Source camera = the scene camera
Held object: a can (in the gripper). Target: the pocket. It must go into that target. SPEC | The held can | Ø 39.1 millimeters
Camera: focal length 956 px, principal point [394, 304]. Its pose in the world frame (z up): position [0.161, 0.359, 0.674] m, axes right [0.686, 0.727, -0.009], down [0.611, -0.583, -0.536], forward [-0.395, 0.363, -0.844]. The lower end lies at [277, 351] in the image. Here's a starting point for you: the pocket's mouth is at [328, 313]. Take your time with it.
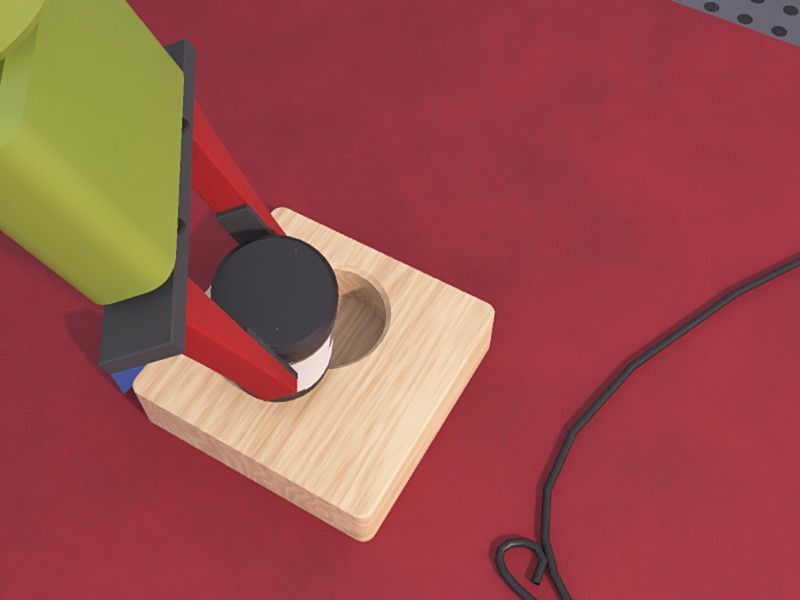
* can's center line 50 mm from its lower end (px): [275, 309]
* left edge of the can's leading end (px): [230, 359]
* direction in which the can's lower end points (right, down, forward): [-0.10, 0.32, 0.94]
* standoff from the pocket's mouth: 5.7 mm
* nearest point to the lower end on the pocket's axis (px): [327, 305]
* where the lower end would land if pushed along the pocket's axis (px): [279, 359]
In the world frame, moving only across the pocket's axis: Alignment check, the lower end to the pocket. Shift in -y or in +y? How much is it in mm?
+y, 26.5 mm
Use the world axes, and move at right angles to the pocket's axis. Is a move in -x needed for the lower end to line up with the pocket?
yes
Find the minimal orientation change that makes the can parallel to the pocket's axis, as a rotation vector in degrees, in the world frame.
[-5, -14, 0]
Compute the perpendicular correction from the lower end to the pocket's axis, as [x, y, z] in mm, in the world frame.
[-2.7, 26.5, 0.0]
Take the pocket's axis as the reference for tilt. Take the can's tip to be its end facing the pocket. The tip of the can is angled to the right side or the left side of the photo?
It is angled to the left side.
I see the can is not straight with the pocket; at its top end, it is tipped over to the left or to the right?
It is tipped to the right.
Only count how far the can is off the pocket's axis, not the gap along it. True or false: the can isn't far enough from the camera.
True
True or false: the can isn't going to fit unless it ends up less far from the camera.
False
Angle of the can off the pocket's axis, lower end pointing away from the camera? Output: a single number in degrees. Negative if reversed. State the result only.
15
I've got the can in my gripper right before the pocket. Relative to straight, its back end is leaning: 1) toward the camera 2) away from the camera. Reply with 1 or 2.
1
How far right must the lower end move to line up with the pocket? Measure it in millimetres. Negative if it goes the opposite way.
21.1
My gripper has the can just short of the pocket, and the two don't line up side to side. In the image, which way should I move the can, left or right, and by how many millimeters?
Right, 21.1 mm
